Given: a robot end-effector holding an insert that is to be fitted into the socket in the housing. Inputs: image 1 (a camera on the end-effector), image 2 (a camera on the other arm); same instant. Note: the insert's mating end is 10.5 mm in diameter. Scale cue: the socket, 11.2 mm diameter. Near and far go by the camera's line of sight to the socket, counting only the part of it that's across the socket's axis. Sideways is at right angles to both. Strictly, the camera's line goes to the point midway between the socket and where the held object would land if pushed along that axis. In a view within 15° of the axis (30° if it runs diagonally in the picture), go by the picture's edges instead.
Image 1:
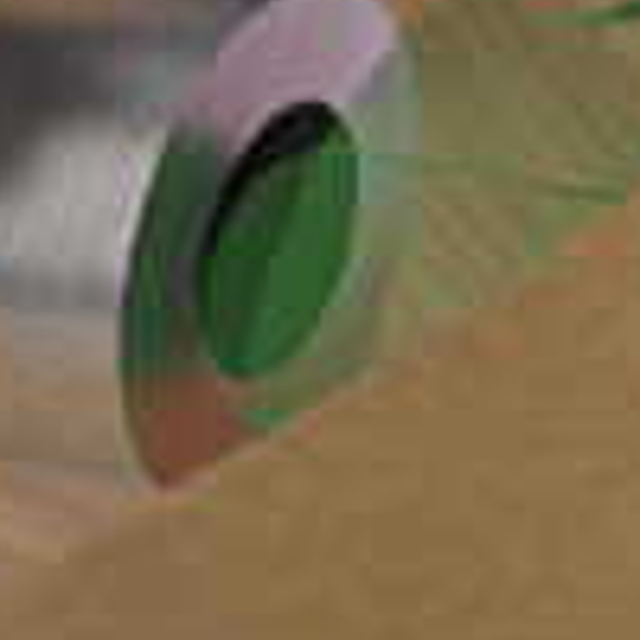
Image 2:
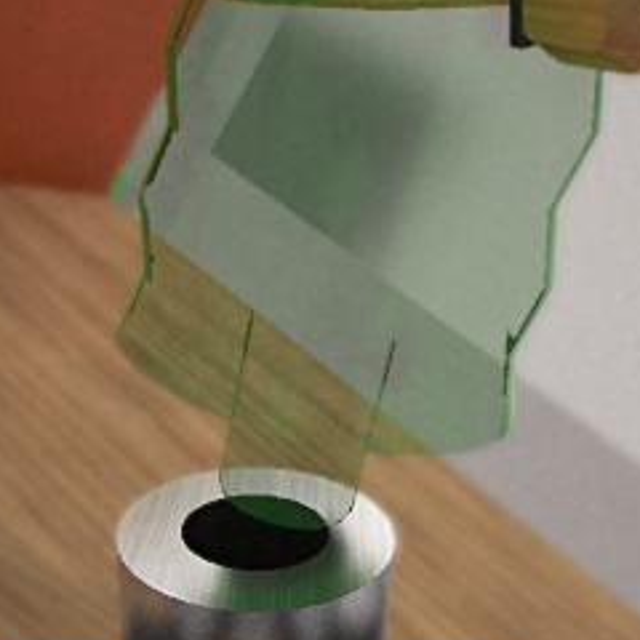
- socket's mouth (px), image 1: (281, 238)
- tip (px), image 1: (295, 281)
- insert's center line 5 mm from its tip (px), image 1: (397, 302)
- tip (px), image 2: (284, 494)
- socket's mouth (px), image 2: (255, 529)
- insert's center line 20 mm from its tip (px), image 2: (342, 240)
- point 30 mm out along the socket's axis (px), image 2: (261, 124)
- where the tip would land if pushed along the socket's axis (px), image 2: (284, 520)
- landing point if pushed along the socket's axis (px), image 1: (243, 272)

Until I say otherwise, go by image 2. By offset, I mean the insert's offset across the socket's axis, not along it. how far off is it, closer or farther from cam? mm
farther, 1.4 mm

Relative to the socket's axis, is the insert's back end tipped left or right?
right

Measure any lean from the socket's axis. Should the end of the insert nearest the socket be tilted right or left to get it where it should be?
right

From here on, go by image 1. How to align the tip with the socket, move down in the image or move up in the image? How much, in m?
0.0015 m up
